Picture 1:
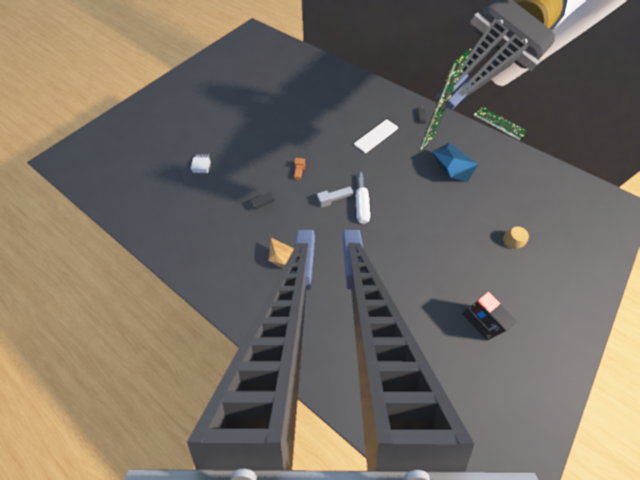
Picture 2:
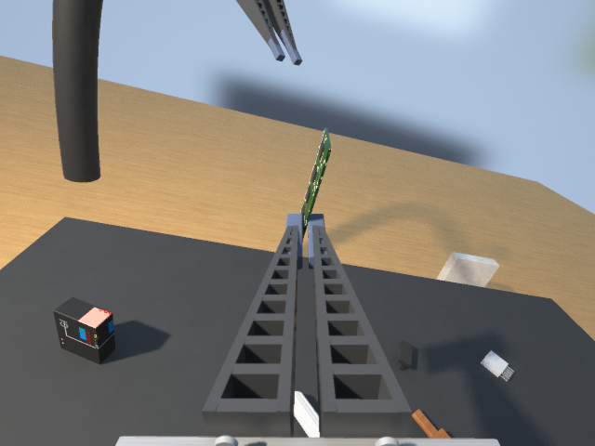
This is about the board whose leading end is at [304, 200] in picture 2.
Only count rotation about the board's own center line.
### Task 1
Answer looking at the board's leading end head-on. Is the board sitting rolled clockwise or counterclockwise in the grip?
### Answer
counterclockwise
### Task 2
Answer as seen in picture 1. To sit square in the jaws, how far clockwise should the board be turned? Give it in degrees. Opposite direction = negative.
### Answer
14
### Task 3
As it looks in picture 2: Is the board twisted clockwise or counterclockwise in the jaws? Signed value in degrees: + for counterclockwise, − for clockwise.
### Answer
-14
